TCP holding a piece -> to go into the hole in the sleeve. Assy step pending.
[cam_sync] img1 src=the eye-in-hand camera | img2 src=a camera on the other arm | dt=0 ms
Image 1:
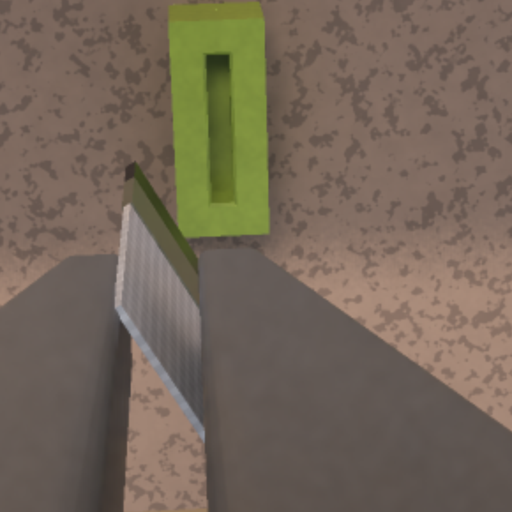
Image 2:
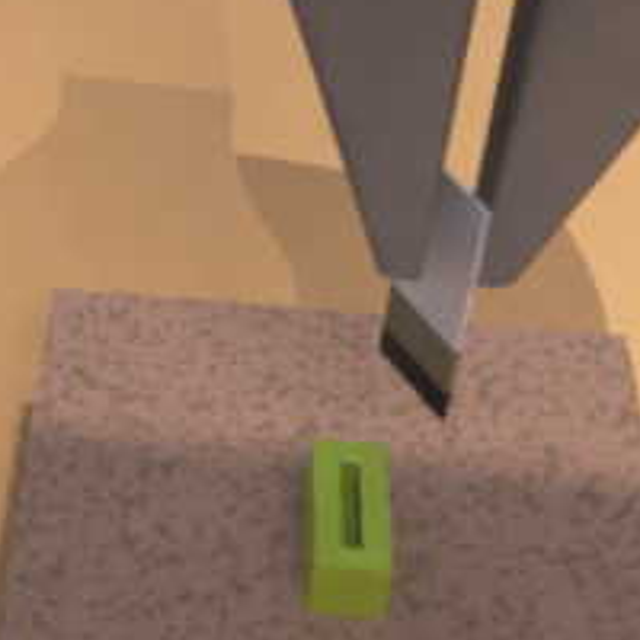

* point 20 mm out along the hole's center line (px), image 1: (226, 195)

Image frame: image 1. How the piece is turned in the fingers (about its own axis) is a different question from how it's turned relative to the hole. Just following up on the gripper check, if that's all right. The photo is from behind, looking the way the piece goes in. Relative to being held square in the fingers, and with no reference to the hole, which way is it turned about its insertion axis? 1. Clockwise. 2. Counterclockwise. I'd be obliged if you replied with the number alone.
2

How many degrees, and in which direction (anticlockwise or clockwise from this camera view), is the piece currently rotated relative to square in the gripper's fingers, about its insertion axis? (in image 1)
28°, anticlockwise

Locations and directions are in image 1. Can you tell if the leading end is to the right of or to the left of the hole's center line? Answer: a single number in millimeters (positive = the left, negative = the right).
5
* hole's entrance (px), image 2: (351, 502)
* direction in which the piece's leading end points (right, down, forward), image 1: [-0.05, -0.36, 0.93]

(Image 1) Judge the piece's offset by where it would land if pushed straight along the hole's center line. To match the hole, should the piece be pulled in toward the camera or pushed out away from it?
Pulled in

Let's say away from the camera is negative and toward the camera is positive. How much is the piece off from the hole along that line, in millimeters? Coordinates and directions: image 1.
-4 mm
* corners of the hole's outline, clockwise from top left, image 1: (205, 55), (229, 54), (234, 203), (211, 204)
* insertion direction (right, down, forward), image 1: [-0.05, -0.33, 0.94]
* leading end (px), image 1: (172, 228)
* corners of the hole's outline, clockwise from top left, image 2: (341, 458), (359, 460), (363, 547), (343, 545)
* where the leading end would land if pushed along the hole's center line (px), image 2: (390, 484)
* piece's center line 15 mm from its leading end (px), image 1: (171, 300)
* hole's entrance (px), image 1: (220, 131)
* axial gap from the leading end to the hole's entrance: 17 mm
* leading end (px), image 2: (411, 382)
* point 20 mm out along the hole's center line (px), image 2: (375, 381)
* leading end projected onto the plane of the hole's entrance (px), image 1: (173, 169)
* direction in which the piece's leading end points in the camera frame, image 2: [-0.02, 0.76, 0.65]

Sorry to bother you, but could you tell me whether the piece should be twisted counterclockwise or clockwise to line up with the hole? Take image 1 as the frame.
Clockwise

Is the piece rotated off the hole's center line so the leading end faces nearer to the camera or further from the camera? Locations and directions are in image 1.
nearer

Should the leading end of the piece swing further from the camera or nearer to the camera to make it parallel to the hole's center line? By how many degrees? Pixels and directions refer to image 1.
further, 2 degrees
